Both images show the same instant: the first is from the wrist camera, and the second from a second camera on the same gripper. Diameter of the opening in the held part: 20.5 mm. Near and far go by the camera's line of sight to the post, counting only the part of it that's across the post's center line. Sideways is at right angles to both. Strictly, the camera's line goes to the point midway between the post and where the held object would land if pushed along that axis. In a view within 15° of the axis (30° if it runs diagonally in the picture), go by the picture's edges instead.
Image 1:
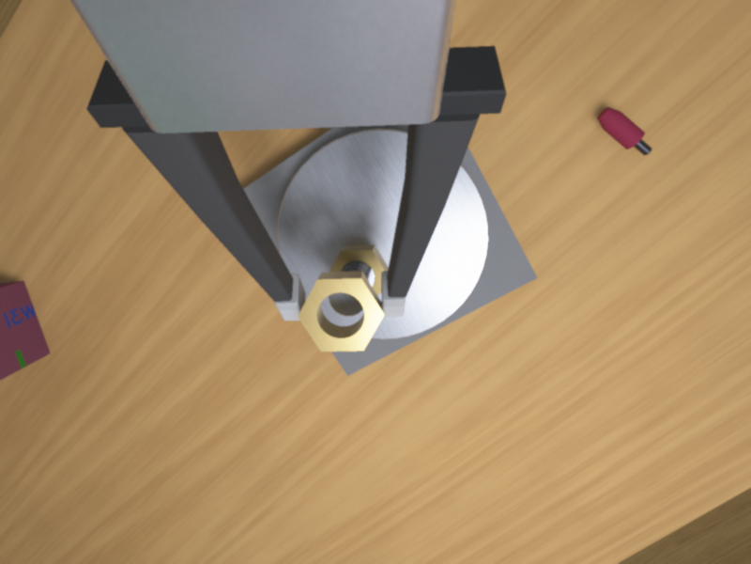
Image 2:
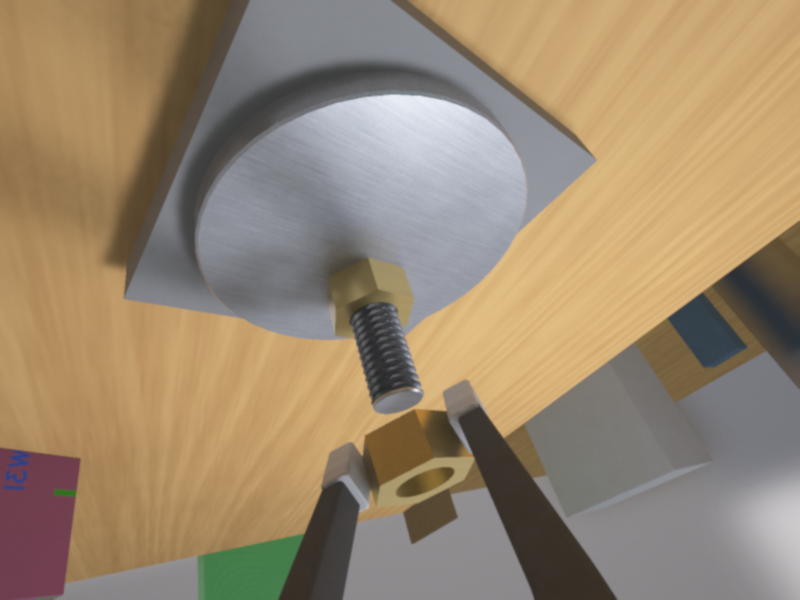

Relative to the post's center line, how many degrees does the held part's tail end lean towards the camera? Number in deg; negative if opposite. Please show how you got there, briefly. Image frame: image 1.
Leading end at (343, 305)
10 mm back along its center line: (341, 311)
If it were straight, that would be at (339, 312)
The difference has a component of 2.2 px closer to the camera
At about 2.1 px/mm, that's 2.2 / 2.1 = 1.0 mm
Its tail end leans asin(1.0 / 10) = 6° that way, so its leading end points farther from the camera
So: 6
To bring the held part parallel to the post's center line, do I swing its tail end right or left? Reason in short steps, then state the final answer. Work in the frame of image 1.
Leading end at (343, 305)
10 mm back along its center line: (341, 311)
If it were straight, that would be at (339, 312)
The difference has a component of 1.2 px right
At about 2.26 px/mm, that's 1.2 / 2.26 = 0.5 mm
Its tail end leans asin(0.5 / 10) = 3° that way, so its leading end points left
So: Left
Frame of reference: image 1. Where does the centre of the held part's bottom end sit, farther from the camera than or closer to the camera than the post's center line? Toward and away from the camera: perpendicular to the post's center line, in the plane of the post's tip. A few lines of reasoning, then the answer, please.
Image 1: leading end at (343, 305), post at (347, 298)
Image 2: leading end at (407, 435), post at (399, 403)
Let g be the gap along the axis, d the offset away from image 1's camera, and s the offset to the right in image 1
s ≈ -0.4 mm
In image 1 it looks 3.6 mm out along the axis: 0.35 g + 0.94 d = 3.6
In image 2 it looks 11.3 mm out along the axis: 0.93 g + 0.36 d + 0.07 s = 11.3
Solving: g = 12.5 mm, d = -0.8 mm
So: Closer
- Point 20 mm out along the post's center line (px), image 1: (341, 312)
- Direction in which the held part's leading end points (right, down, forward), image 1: [0.00, -0.22, 0.98]
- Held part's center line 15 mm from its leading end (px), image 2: (423, 476)
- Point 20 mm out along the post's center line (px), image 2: (414, 456)
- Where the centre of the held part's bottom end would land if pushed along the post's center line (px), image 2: (398, 402)
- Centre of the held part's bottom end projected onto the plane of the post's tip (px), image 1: (347, 296)
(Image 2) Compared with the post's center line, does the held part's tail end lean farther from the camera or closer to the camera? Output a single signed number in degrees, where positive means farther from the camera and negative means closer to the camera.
-5
